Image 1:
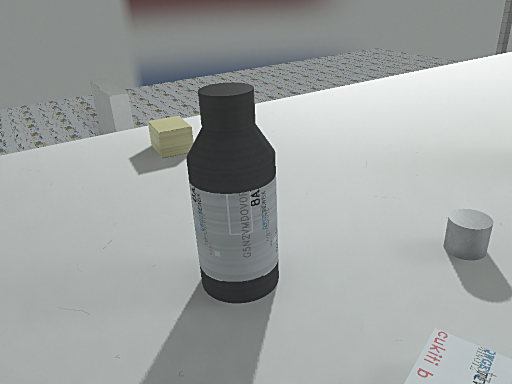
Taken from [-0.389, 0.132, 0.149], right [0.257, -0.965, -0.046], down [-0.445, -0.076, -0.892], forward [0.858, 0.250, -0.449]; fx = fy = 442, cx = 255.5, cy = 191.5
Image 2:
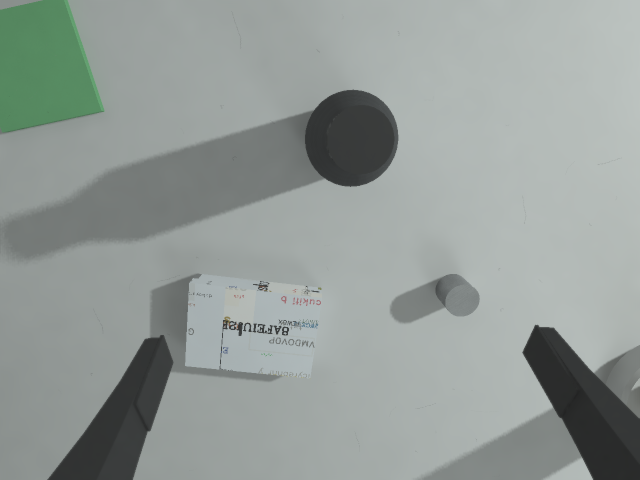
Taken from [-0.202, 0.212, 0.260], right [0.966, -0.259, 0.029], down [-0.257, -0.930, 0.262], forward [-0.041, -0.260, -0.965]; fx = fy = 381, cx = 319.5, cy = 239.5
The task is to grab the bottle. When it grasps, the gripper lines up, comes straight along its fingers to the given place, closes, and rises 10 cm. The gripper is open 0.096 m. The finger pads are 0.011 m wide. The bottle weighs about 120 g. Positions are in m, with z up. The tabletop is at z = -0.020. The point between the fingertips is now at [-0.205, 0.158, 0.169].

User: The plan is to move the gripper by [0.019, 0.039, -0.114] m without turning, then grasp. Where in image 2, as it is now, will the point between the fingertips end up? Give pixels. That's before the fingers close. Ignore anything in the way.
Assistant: [345, 158]

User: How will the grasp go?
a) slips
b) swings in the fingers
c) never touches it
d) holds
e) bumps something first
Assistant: d
